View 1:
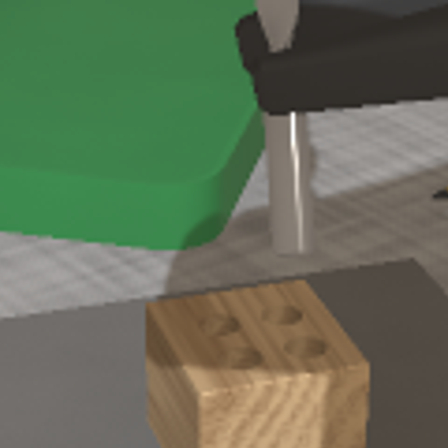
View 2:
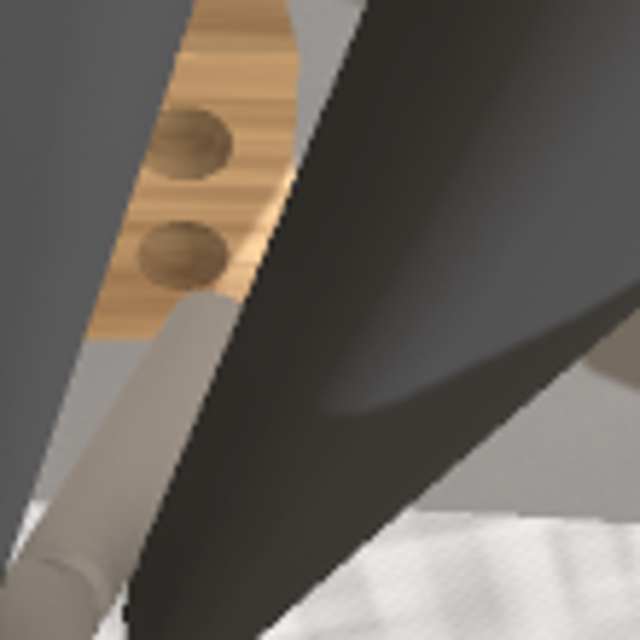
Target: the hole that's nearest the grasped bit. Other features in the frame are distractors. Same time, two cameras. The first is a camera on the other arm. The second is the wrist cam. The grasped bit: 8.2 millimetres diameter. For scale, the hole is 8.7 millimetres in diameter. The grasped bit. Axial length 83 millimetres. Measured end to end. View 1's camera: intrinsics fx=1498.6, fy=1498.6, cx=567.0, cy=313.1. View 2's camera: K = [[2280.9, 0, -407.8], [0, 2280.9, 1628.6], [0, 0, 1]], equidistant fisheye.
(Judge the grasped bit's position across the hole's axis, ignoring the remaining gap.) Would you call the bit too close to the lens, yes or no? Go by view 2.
No

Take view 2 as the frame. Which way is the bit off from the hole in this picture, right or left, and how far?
Right, 0.8 mm

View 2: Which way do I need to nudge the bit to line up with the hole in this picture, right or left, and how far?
Left, 0.8 mm

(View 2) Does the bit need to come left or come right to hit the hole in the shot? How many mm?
Left, 0.8 mm

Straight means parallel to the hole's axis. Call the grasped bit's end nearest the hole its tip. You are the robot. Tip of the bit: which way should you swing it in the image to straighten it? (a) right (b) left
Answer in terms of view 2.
b

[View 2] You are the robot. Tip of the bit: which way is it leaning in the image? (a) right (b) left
a
